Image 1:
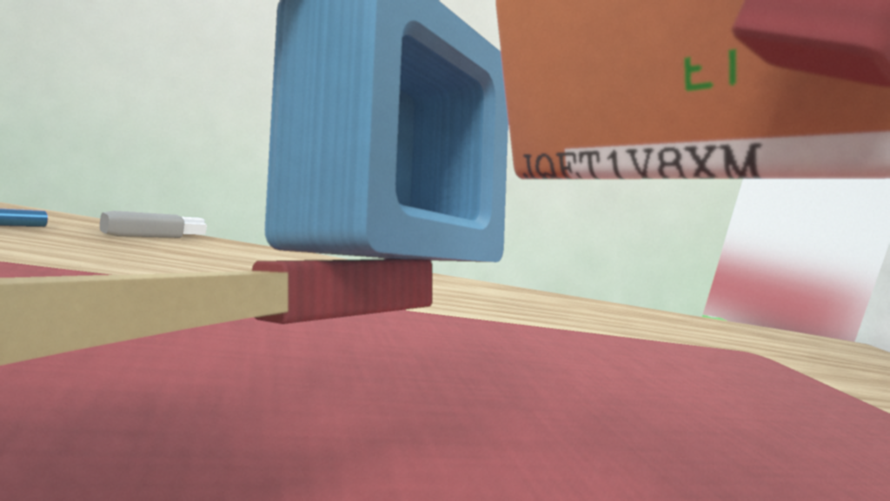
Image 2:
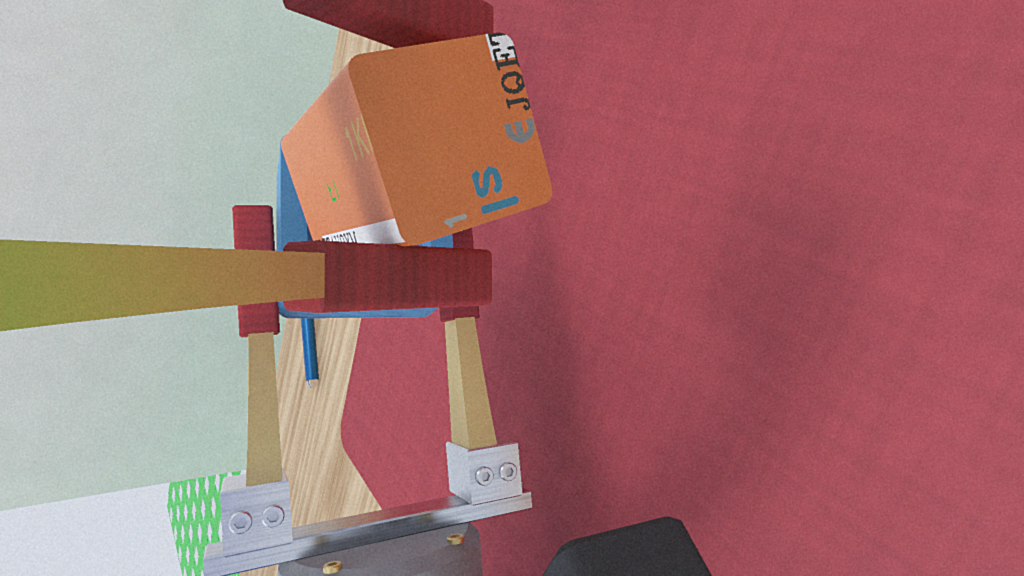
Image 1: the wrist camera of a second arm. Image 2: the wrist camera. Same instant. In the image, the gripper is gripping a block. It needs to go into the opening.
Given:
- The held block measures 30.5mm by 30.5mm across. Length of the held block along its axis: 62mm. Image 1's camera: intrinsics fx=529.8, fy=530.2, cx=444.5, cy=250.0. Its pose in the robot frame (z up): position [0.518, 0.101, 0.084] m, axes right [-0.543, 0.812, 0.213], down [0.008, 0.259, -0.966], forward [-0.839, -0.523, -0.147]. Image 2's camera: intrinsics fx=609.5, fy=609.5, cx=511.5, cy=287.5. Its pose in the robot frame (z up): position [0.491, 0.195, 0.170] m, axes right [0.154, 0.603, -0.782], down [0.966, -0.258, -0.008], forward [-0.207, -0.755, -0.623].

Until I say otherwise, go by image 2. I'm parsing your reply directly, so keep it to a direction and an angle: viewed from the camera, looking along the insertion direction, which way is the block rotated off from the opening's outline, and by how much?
counterclockwise 20°
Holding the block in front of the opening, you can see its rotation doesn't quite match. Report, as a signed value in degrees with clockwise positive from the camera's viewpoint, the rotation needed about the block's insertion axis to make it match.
+20 degrees
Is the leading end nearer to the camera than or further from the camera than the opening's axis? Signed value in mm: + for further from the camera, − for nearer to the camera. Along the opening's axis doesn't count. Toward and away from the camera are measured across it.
-2.7
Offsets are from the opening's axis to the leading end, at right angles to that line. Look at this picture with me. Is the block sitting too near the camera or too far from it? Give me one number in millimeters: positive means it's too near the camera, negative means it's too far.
+2.7 mm
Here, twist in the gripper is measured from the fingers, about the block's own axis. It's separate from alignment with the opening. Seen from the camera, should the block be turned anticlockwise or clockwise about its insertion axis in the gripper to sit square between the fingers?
Clockwise
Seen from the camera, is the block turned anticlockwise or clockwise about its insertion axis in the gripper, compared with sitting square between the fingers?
Anticlockwise
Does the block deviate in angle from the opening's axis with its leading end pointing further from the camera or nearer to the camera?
further
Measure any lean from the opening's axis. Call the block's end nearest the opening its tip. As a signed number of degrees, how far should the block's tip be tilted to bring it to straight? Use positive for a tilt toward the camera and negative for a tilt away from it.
+12°
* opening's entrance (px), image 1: (452, 135)
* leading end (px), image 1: (561, 81)
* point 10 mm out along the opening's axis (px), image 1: (497, 129)
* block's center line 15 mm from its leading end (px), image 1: (639, 68)
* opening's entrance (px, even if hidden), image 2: (370, 217)
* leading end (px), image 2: (357, 183)
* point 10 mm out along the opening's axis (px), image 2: (377, 204)
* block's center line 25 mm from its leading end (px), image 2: (388, 168)
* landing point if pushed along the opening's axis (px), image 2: (344, 215)
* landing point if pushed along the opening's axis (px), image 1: (455, 100)
